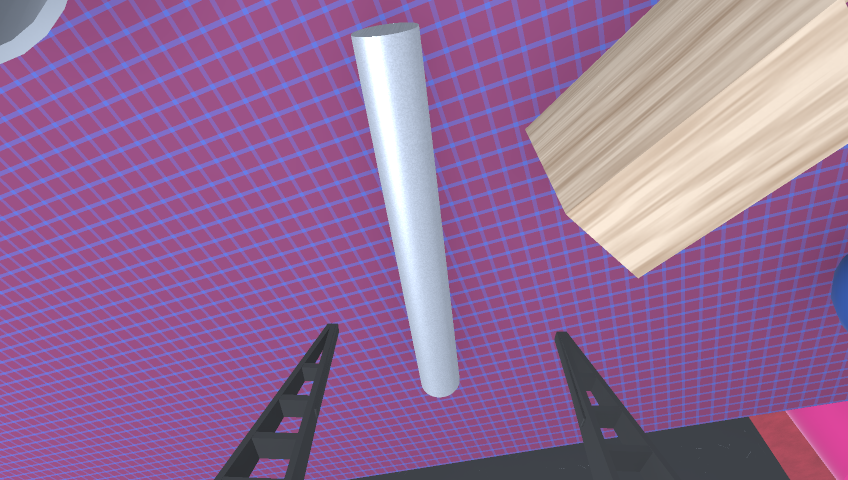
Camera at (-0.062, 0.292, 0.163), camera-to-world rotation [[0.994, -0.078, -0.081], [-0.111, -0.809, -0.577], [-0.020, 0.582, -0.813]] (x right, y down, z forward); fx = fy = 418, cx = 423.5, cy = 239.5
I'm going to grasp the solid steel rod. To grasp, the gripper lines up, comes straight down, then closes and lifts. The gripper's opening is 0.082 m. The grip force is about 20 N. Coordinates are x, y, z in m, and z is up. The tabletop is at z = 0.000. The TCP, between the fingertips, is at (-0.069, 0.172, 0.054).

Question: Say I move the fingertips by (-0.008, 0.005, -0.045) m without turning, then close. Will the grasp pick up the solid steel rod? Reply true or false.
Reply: true

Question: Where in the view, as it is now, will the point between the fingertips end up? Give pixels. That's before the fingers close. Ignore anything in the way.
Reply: (426, 251)

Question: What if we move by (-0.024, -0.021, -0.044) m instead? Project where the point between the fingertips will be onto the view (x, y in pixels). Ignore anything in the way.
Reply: (400, 295)

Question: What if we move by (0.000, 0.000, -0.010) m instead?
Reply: (446, 311)
